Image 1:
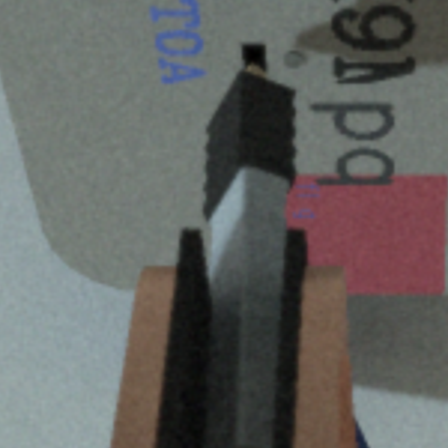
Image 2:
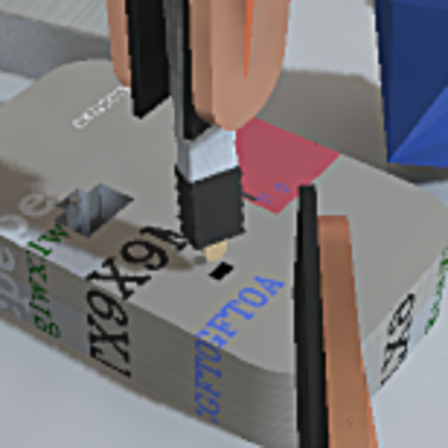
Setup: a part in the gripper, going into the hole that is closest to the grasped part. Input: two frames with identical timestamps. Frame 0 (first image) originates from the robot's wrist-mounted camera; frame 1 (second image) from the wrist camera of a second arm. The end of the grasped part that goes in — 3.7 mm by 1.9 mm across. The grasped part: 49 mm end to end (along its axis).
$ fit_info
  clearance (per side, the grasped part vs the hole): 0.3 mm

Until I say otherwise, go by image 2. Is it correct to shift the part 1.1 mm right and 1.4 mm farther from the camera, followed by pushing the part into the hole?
No. Tilt the part's back end 3.8 deg right, pivoting on its tip. Turn it 28.5 deg counterclockwise, as seen from its back end. Then make that move, and slide it straight in.

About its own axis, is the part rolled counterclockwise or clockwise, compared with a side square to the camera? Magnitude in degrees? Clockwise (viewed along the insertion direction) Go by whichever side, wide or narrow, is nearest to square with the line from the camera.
Unclear from this view: somewhere between 17.0 deg counterclockwise and 60.0 deg counterclockwise. A closer look or another angle would help.

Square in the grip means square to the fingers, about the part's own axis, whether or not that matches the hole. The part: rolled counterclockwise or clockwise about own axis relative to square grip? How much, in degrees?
Clockwise, 28.4 deg
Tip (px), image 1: [251, 71]
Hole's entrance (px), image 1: [254, 58]
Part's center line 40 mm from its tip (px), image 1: [246, 385]
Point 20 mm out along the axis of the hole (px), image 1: [242, 202]
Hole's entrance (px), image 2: [221, 271]
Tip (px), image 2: [214, 258]
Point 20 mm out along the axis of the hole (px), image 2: [223, 171]
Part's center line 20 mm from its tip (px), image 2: [206, 156]
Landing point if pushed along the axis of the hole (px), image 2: [214, 277]
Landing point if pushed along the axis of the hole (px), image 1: [253, 44]

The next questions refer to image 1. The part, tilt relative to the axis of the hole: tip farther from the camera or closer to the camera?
Farther

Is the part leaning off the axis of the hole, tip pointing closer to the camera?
No
